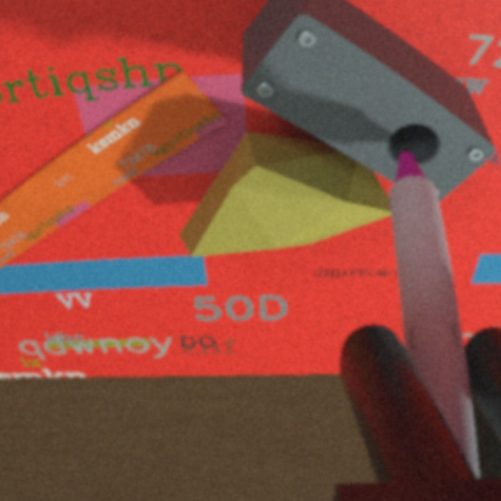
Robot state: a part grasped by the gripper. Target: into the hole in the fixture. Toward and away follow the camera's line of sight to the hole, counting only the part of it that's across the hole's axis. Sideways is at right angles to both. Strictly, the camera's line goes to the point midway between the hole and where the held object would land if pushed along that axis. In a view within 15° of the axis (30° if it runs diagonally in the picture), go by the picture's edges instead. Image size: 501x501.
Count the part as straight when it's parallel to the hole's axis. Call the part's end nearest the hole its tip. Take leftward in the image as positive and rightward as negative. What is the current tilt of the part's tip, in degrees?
-3.3°
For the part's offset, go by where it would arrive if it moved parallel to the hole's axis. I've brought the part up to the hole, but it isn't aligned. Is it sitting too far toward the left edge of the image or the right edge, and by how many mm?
The left edge, 2.7 mm
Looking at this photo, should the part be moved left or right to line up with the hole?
It should be moved right.
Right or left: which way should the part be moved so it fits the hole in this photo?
right
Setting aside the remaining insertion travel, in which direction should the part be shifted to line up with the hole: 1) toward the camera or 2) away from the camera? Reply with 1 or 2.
2
